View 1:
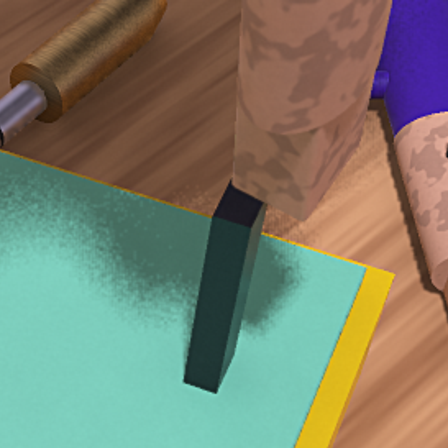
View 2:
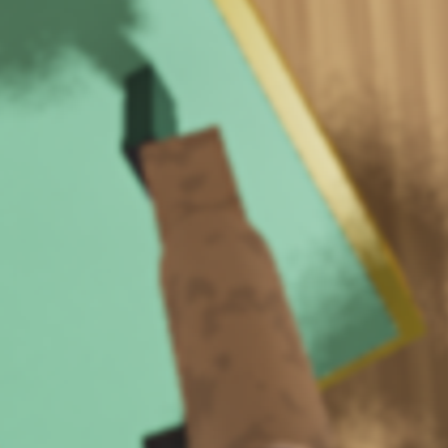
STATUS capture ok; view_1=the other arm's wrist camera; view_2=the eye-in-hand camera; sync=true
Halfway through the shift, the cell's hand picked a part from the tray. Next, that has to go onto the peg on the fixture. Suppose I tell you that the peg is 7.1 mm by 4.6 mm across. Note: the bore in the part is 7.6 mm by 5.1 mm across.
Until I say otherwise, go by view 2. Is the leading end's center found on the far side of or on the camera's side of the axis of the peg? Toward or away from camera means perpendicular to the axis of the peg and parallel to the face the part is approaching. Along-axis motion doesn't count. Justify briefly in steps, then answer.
View 2: leading end at [192, 174], peg at [151, 168]
View 1: leading end at [295, 164], peg at [242, 201]
Let g be the gap along the axis, d the offset away from view 2's camera, and s the offset to the right in view 2
s ≈ 4.6 mm
In view 2 it looks 0.9 mm out along the axis: 0.35 g + 0.93 d - 0.04 s = 0.9
In view 1 it looks 4.7 mm out along the axis: 0.71 g - 0.57 d - 0.42 s = 4.7
Solving: g = 7.9 mm, d = -1.8 mm
Answer: Camera's side
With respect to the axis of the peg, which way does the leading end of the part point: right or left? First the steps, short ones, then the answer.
Leading end at [192, 174]
30 mm back along its center line: [241, 364]
If it were straight, that would be at [204, 298]
The difference has a component of 33.8 px right
At about 11.15 px/mm, that's 33.8 / 11.15 = 3.0 mm
Its tail end leans asin(3.0 / 30) = 6° that way, so its leading end points left
Answer: Left
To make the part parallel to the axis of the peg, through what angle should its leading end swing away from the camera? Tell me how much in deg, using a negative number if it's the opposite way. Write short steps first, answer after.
If it were straight, the part would be seen about 21° from end-on
It's seen about 36° from end-on
Its tail end leans 36 - 21 = 15° away from the camera, so its leading end points towards the camera
Answer: +15
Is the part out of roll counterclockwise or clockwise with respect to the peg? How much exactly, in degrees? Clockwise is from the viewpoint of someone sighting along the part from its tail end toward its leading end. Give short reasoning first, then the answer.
Across its leading end, its midline runs from [153, 187] to [231, 162]
Matched to the peg, that would run from [156, 194] to [228, 155]
So it's rolled about 12° clockwise
Answer: 12 deg clockwise
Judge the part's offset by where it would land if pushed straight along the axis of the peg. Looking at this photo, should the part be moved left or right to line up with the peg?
It should be moved left.
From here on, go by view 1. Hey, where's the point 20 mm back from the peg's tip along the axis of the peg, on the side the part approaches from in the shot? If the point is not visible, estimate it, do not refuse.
[270, 59]
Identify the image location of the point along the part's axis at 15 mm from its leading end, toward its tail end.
[307, 80]
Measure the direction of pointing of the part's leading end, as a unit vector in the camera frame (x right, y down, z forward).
[0.14, 0.36, 0.92]
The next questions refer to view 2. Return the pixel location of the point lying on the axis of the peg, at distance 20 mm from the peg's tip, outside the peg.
[152, 239]
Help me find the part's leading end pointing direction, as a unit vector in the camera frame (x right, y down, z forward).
[-0.22, -0.41, 0.89]
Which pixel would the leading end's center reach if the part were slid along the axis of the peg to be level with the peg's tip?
[190, 150]
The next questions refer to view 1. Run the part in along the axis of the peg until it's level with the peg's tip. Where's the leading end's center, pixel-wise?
[283, 215]
